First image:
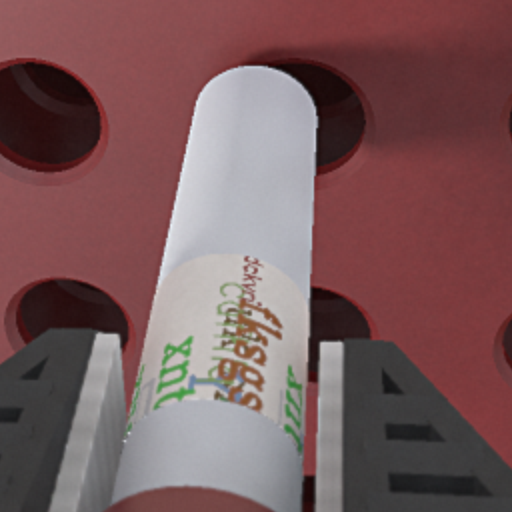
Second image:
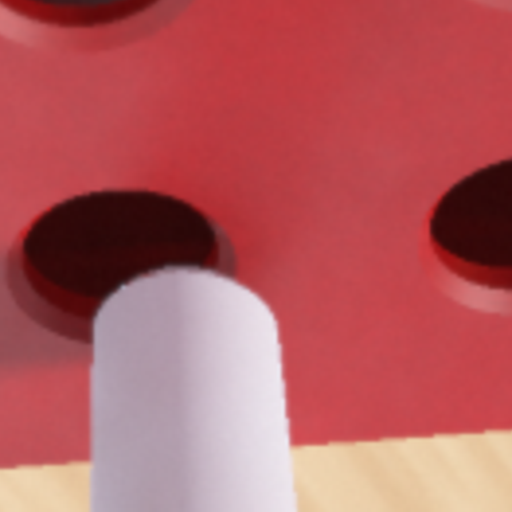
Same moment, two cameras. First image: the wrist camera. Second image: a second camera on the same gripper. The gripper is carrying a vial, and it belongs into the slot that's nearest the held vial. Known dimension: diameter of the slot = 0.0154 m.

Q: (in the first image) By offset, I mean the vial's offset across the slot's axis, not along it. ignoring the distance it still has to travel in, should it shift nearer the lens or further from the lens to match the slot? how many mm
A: further from the lens, 2.0 mm
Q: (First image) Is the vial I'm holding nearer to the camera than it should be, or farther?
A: It's nearer than it should be.
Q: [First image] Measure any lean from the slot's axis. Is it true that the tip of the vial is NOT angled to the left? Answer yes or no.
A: no
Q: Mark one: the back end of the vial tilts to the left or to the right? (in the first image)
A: right
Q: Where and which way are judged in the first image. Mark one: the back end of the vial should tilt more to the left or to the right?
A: left
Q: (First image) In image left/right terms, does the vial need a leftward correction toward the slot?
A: No
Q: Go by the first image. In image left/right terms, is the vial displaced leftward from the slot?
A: Yes
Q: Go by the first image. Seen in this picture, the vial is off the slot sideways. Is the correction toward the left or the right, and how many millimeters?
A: Toward the right, 5.0 mm
